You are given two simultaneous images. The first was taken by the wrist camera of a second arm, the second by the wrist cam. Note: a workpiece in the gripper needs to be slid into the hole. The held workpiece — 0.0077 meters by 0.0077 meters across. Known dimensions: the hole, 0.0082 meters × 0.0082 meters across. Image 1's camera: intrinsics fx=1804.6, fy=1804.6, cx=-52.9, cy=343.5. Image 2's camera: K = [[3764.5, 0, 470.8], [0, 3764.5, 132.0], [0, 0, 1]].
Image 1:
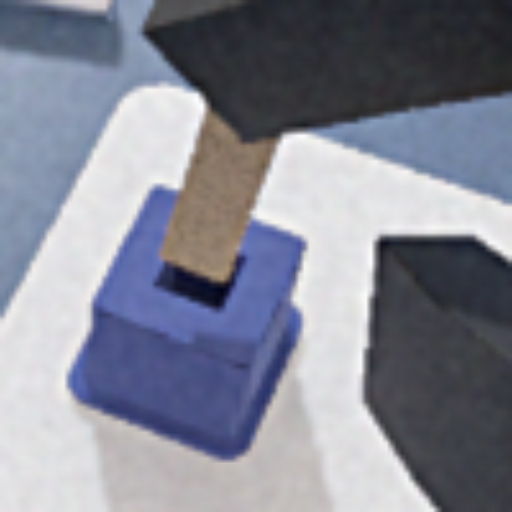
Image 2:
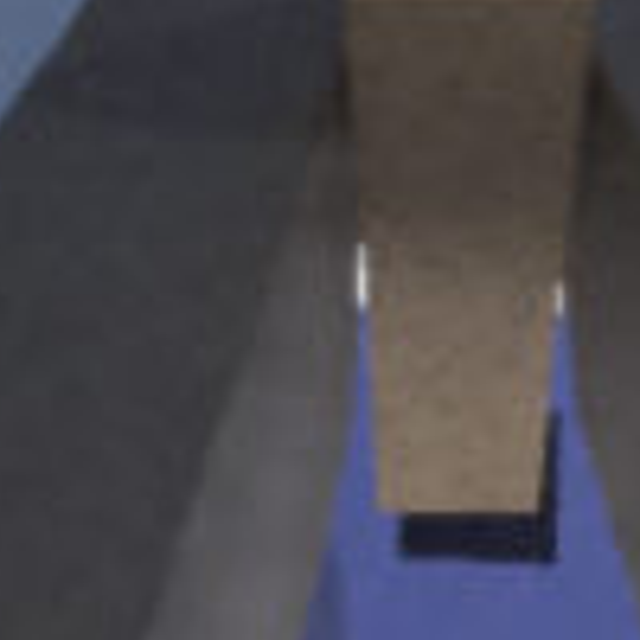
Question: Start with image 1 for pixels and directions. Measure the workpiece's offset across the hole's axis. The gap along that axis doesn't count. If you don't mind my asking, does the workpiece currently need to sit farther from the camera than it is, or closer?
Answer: farther
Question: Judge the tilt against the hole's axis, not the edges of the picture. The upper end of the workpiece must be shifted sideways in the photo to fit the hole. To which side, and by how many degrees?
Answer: Left, 5°
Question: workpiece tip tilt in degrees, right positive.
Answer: -5
